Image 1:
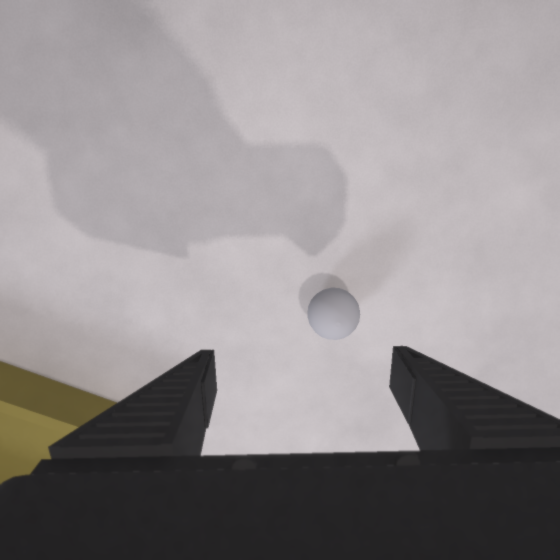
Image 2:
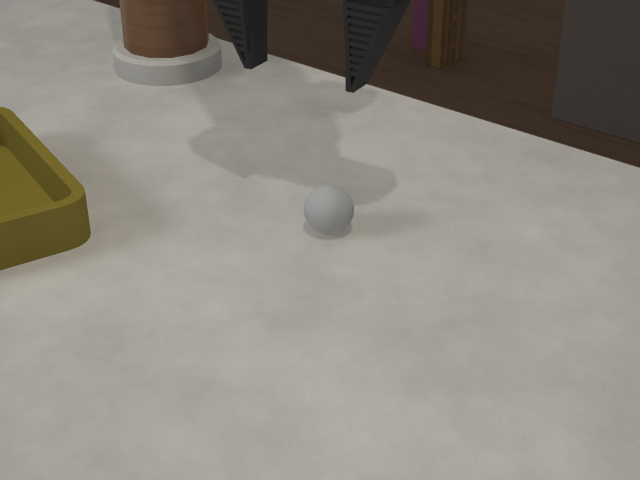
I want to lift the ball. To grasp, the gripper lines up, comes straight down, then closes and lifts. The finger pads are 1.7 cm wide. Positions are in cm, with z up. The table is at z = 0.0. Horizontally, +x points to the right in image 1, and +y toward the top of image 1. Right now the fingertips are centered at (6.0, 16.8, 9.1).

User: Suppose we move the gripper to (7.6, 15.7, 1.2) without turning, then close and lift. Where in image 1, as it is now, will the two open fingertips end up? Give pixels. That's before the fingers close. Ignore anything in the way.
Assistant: (264, 312) and (375, 310)

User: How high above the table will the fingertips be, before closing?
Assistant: 1.2 cm

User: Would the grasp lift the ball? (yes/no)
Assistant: yes
